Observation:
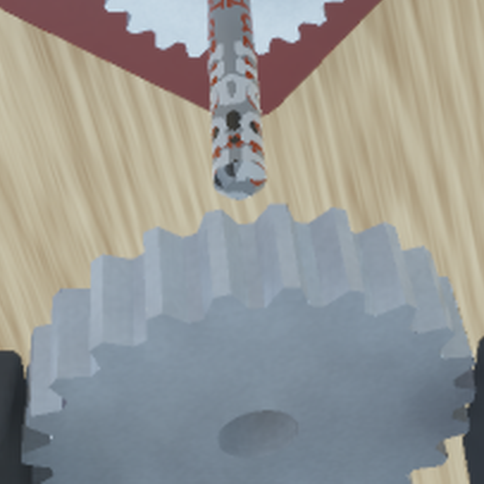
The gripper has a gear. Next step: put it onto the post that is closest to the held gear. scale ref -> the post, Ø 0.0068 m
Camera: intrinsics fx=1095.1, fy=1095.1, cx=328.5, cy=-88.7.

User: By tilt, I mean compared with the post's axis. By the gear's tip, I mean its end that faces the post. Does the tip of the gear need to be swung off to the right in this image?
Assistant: Yes.
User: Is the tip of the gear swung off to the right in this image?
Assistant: No.
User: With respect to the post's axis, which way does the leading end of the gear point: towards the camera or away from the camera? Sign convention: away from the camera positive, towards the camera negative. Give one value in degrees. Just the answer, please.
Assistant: -1.4
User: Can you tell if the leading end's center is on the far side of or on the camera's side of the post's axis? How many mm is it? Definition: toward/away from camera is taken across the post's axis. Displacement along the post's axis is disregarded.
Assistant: camera's side, 1.6 mm
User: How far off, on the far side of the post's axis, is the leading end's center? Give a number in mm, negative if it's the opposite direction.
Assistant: -1.6
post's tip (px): (240, 189)
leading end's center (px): (248, 349)
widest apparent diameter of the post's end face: 29 px
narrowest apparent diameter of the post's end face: 20 px
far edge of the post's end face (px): (240, 199)
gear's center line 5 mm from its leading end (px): (253, 392)
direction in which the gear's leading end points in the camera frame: [-0.17, -0.56, 0.81]
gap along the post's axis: 24.1 mm
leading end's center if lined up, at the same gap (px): (250, 358)
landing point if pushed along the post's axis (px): (237, 180)
